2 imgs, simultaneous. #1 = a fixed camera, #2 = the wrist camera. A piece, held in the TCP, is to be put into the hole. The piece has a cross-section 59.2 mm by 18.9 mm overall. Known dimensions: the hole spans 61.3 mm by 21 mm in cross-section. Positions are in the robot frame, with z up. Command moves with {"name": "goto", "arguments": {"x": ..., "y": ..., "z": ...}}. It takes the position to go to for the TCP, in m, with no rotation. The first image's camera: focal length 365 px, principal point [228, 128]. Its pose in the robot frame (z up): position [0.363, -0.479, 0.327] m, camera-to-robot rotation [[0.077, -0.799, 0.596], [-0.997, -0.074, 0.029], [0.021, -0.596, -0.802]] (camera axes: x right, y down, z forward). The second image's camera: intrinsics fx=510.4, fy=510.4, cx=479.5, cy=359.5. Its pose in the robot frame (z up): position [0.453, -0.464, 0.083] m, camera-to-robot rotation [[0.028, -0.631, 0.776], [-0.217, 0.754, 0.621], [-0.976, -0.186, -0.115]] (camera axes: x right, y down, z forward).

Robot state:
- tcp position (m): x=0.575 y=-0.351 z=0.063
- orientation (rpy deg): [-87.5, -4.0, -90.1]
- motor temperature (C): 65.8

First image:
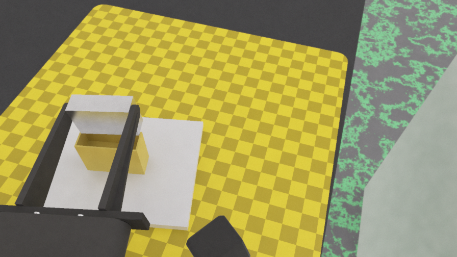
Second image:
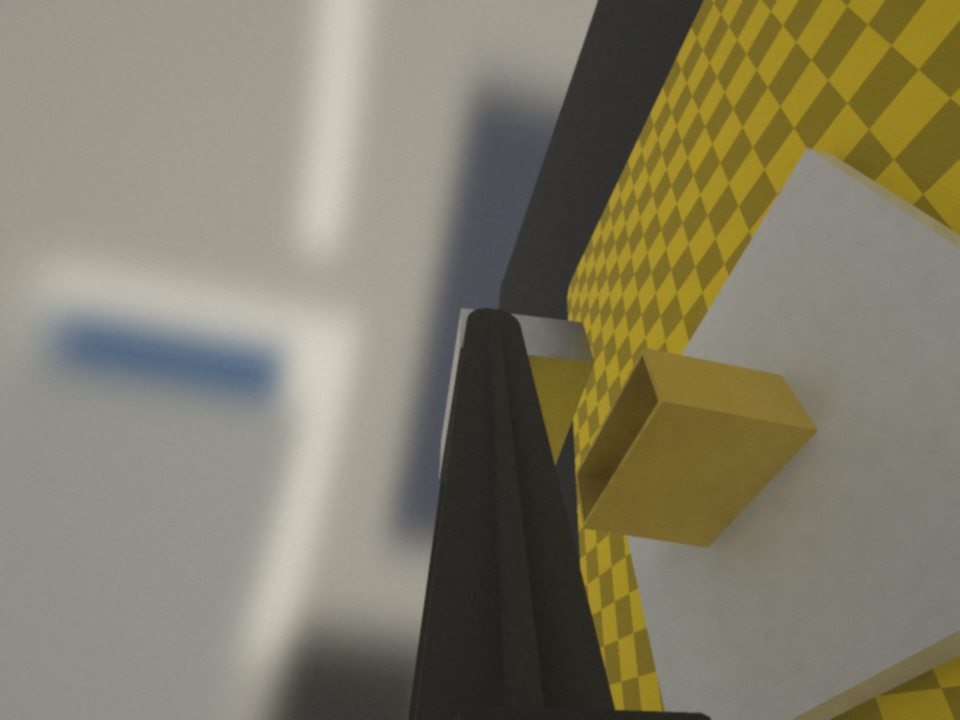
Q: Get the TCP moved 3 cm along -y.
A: {"name": "goto", "arguments": {"x": 0.575, "y": -0.381, "z": 0.063}}
